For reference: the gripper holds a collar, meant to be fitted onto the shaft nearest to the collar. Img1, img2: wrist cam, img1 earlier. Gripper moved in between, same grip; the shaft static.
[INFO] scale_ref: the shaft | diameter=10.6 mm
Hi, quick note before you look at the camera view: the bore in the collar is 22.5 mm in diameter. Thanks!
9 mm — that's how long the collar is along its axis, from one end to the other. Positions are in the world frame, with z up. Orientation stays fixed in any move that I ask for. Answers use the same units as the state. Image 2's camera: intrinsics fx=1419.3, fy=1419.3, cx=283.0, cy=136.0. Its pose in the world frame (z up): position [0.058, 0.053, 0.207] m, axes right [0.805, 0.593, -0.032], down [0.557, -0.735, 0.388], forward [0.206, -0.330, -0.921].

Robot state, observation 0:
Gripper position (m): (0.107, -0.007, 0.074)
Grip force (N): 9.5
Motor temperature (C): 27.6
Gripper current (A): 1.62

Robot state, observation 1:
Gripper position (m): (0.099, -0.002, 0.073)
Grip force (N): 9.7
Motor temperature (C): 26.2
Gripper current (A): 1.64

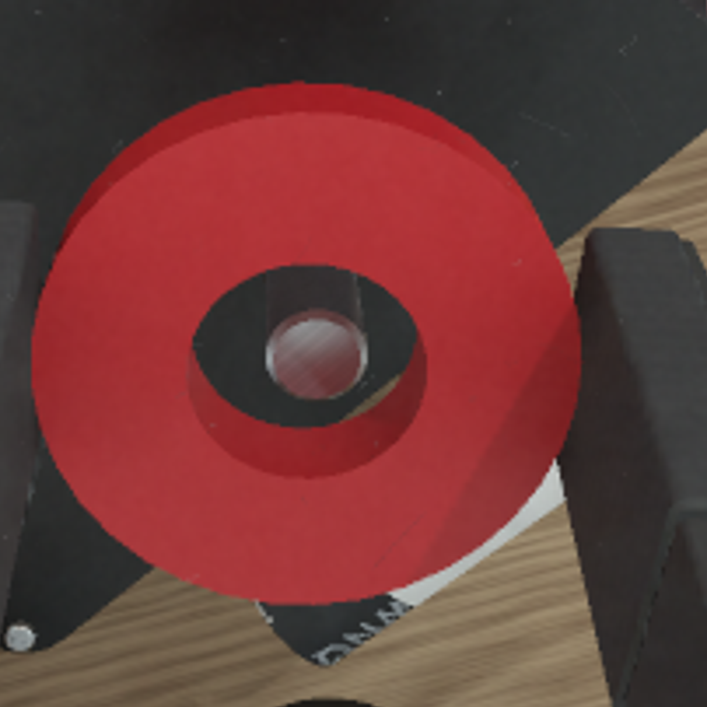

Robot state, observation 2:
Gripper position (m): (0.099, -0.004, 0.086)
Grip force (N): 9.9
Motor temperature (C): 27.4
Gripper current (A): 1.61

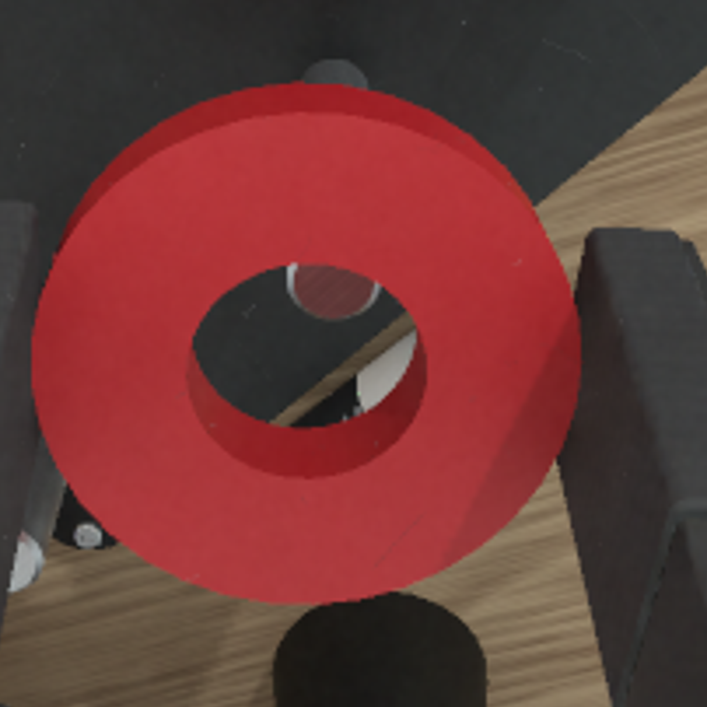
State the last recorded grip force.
9.9 N
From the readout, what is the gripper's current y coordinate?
-0.004 m
